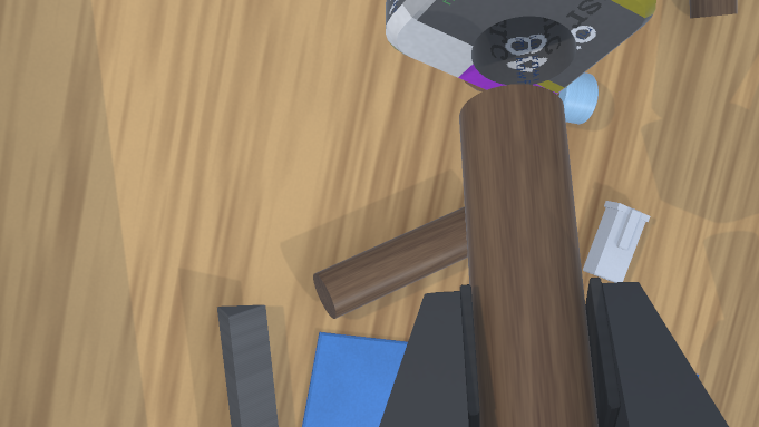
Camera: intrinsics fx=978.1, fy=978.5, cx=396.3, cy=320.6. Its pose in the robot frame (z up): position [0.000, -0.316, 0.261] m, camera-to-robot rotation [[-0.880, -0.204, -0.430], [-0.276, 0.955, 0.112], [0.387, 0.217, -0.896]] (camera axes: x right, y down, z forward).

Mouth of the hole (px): (523, 52)
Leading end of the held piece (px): (511, 114)
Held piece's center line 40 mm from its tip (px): (536, 405)
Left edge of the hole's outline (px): (471, 57)
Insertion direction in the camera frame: [0.01, -0.91, 0.41]
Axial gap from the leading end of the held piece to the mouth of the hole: 10.2 mm
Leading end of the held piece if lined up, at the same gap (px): (527, 114)
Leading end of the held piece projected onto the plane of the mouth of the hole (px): (508, 53)
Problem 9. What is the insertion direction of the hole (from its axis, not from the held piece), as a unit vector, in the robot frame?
[0.00, -0.82, -0.57]
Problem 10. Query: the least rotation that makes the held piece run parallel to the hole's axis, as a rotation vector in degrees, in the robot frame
[2, 2, -3]
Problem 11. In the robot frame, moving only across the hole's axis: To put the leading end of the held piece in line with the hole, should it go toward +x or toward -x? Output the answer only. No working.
-x
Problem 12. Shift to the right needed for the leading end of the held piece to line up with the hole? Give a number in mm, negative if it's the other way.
2.1
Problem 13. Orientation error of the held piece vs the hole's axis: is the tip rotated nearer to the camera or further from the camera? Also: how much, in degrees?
Nearer, 3.8°
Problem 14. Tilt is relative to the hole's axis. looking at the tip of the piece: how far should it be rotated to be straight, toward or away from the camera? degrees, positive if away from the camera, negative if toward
+3.8°
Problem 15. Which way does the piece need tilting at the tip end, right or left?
Right
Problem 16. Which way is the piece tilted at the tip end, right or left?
Left
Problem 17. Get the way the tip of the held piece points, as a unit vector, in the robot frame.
[0.06, -0.84, -0.53]
